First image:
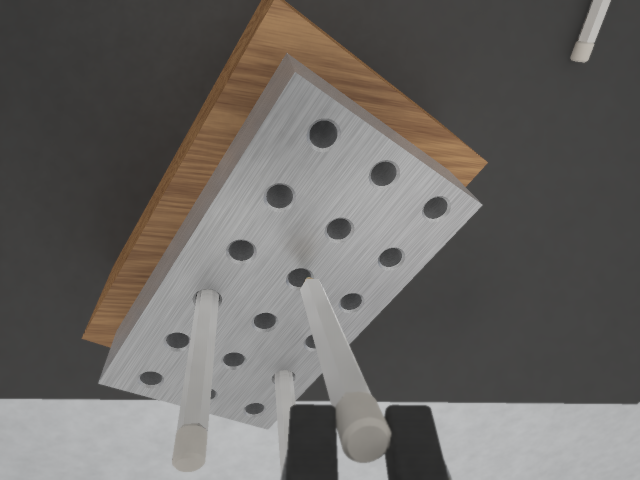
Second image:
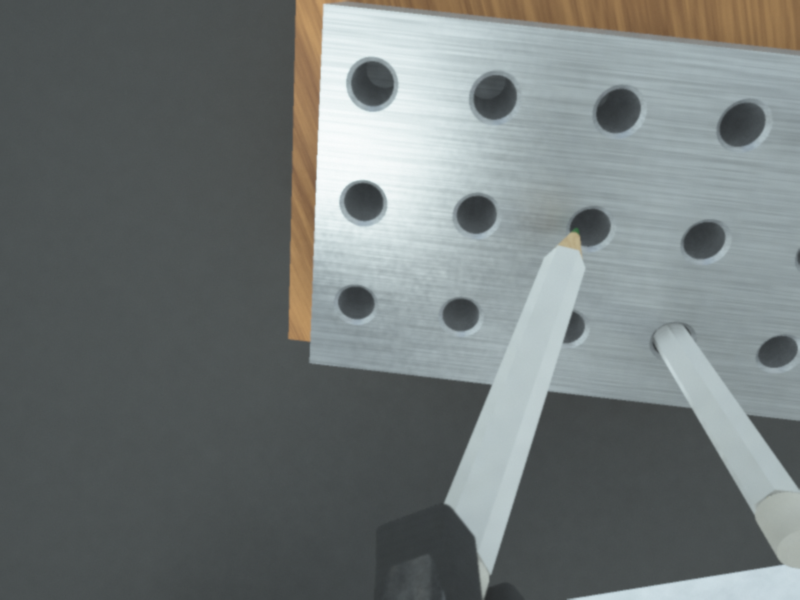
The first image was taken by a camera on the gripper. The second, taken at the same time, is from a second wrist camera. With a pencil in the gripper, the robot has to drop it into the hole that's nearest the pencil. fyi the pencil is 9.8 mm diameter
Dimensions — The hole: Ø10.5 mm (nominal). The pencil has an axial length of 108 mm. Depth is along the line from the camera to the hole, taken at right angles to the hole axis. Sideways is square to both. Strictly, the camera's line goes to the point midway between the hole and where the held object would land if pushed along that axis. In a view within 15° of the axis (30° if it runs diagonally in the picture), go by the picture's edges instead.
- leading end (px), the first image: [307, 277]
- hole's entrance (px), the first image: [300, 279]
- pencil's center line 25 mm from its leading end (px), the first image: [314, 296]
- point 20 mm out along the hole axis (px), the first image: [305, 309]
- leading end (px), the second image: [576, 229]
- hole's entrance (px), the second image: [591, 229]
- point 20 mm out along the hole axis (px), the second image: [608, 258]
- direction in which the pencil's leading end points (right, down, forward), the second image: [0.38, -0.56, 0.73]
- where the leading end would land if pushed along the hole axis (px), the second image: [574, 225]
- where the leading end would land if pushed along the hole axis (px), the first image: [306, 272]
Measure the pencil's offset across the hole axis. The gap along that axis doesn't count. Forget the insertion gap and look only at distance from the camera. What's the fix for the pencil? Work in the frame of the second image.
Move it away from the camera.
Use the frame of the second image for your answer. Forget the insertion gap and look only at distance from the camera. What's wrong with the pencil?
Too close to the camera.
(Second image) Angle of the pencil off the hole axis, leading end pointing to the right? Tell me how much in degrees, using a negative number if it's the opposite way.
21.5
